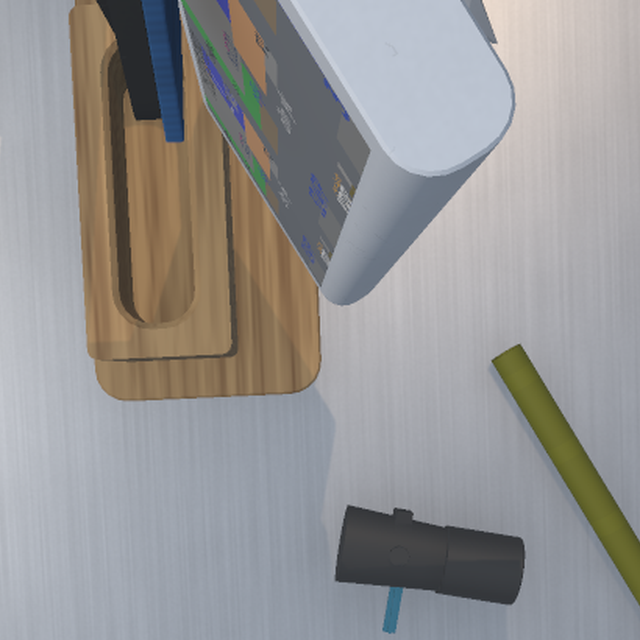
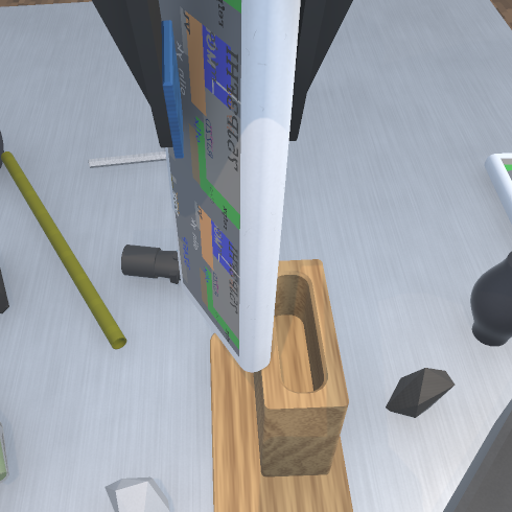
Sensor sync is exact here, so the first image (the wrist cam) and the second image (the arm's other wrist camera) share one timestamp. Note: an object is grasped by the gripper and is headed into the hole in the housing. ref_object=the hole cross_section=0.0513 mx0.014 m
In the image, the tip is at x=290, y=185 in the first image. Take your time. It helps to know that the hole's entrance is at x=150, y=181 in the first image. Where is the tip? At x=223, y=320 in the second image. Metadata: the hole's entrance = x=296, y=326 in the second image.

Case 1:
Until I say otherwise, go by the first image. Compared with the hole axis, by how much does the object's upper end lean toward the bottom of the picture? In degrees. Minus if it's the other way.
-1
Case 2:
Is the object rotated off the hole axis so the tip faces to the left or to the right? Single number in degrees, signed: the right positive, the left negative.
1
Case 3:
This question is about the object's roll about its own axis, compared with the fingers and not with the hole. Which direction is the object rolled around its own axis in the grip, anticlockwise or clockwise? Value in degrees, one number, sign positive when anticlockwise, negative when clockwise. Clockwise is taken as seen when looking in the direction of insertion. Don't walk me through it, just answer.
30
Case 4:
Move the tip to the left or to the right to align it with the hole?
Left
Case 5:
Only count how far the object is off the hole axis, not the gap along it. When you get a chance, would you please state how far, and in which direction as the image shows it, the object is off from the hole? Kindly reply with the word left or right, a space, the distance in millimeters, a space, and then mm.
right 25.3 mm
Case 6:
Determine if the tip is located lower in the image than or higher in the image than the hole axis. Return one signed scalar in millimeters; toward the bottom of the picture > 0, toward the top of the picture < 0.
1.3
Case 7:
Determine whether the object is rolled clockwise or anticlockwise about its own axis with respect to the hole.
Anticlockwise
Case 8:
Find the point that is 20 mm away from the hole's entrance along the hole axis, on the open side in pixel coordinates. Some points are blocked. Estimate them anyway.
x=139, y=162
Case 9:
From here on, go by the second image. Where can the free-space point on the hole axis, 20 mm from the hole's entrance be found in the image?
x=300, y=289
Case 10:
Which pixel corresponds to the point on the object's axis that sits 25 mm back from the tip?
x=222, y=272
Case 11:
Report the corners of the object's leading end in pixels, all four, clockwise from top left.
x=177, y=282, x=202, y=270, x=275, y=362, x=247, y=377
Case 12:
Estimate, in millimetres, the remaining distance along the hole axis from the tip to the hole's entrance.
2.6 mm
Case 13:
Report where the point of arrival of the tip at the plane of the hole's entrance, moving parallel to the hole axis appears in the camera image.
x=223, y=324
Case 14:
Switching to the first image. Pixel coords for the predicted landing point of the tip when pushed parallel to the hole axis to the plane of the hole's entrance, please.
x=289, y=187
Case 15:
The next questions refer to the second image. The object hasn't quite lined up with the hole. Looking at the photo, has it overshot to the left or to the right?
It has overshot to the left.
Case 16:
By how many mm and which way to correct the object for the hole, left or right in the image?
25.3 mm right
